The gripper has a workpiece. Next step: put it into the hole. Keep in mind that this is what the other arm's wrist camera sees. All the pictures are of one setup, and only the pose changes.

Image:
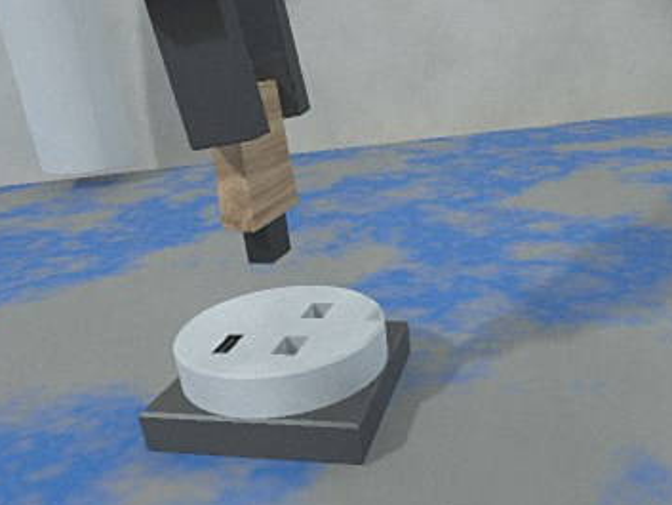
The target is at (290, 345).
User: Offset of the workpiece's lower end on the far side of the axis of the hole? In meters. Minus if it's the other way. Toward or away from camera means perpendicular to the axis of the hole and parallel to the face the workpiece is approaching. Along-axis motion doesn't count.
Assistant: -0.0043

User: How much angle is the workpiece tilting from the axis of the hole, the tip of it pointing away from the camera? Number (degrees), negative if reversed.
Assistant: -1

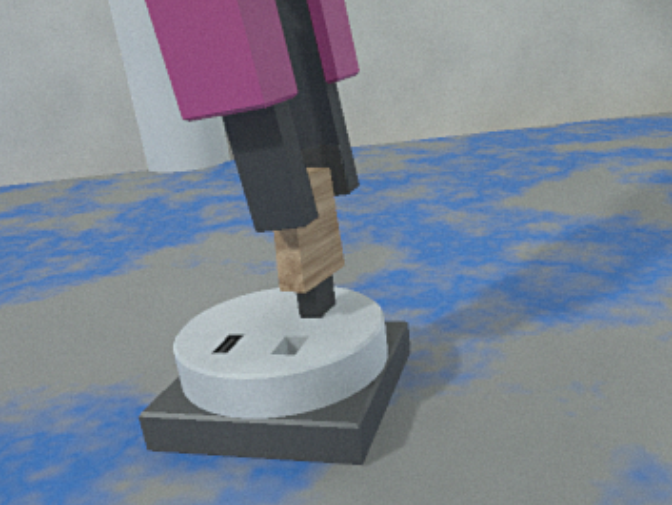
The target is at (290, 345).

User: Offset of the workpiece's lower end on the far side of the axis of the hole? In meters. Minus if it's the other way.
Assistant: 0.0211

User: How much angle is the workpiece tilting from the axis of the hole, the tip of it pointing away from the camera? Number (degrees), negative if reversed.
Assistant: -2

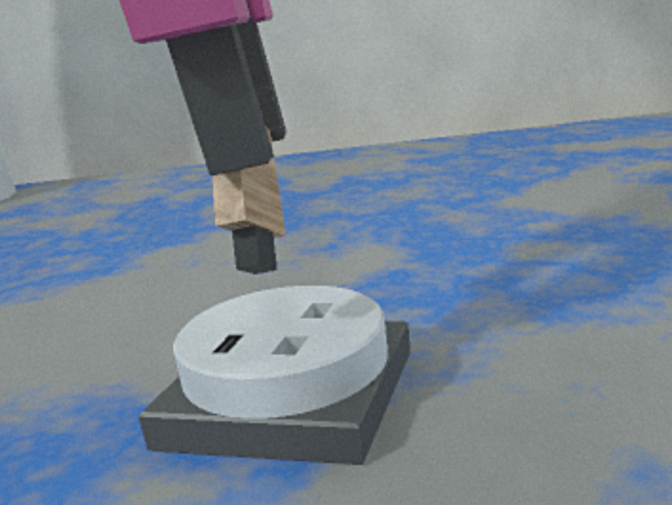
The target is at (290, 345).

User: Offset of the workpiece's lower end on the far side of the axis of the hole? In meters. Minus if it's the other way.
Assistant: 0.0029

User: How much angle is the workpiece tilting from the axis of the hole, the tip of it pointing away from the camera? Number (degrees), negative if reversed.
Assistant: -29

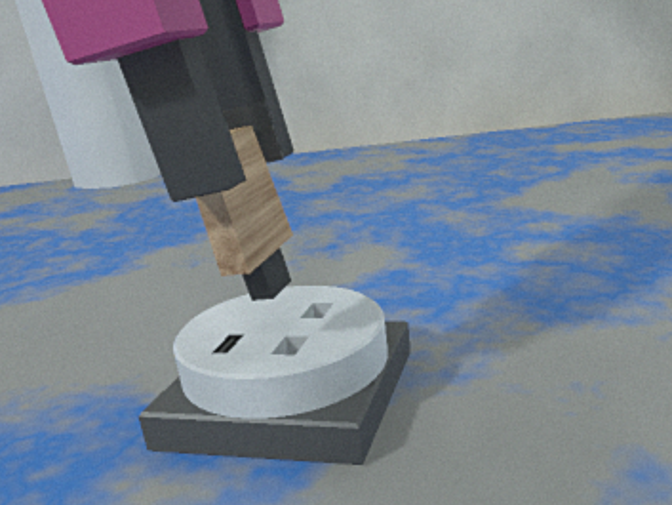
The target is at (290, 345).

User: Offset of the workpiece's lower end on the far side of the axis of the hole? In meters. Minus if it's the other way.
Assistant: 0.0012

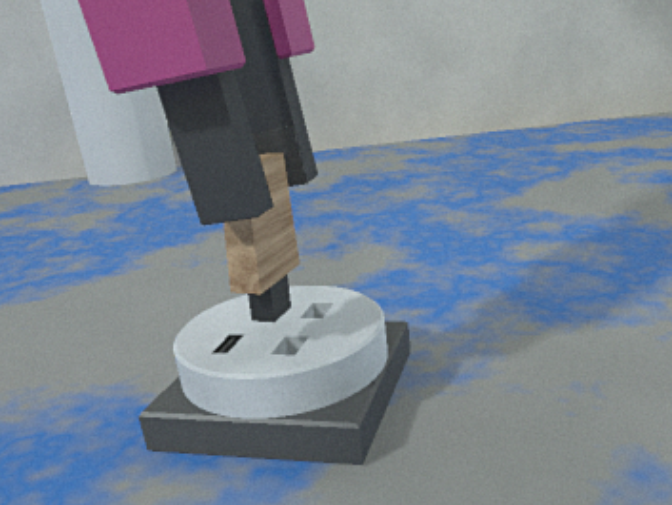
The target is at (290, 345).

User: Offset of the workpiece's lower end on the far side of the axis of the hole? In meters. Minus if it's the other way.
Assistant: 0.0017

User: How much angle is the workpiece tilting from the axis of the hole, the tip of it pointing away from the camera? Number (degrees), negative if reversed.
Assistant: -2

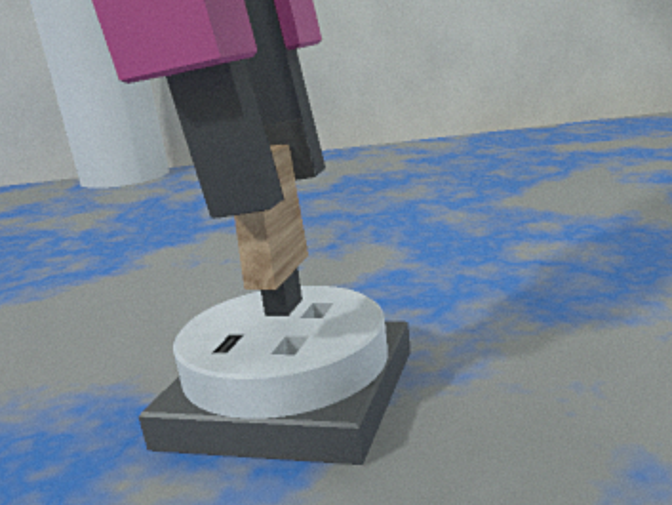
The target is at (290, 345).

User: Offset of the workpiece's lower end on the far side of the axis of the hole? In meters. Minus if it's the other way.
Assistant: 0.0000

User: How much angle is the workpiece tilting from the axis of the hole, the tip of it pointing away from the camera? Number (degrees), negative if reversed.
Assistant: 0
